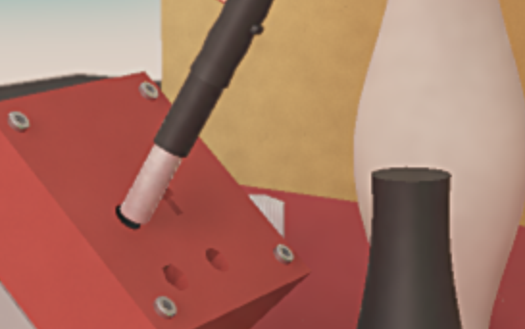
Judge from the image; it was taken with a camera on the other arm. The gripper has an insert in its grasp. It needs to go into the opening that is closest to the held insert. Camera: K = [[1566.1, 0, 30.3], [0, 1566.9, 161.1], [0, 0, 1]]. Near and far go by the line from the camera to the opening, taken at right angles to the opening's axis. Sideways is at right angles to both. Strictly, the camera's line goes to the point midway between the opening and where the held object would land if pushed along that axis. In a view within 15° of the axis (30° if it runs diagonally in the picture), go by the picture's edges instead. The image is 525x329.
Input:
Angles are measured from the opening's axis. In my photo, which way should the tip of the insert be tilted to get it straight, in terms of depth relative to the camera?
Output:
Away from the camera
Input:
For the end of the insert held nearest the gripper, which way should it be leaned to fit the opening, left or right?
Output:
right
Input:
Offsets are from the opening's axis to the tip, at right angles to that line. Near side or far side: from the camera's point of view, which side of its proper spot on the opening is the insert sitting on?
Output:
Near side
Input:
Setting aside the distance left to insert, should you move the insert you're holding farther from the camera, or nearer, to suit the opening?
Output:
Farther
